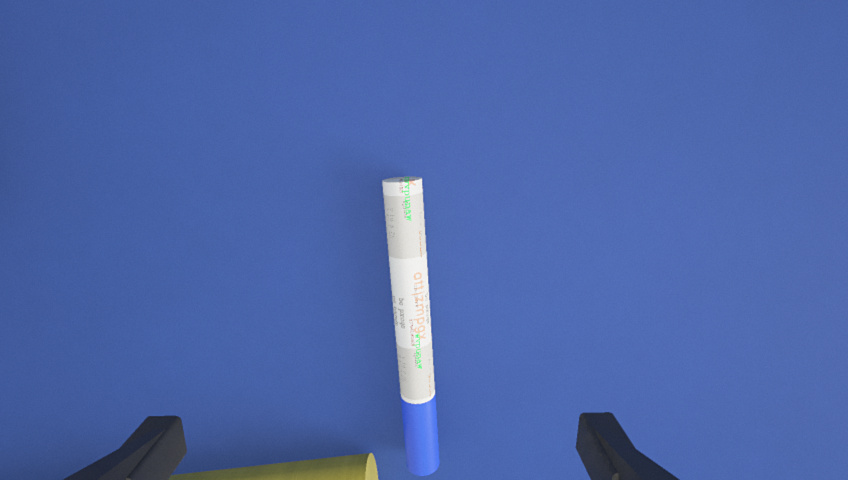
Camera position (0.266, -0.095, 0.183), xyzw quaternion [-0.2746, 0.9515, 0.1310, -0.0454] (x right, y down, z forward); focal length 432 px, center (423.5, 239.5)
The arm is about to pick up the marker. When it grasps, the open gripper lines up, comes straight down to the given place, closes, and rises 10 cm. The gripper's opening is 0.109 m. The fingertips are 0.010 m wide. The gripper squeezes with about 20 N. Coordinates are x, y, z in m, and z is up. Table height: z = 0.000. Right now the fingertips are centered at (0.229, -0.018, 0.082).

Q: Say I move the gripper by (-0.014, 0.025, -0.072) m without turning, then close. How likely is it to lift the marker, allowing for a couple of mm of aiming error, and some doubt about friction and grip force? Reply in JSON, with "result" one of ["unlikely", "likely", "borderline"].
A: {"result": "borderline"}

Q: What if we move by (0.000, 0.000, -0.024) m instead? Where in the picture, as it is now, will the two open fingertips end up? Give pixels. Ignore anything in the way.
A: (222, 383) and (551, 380)

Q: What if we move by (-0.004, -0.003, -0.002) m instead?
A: (205, 427) and (591, 424)
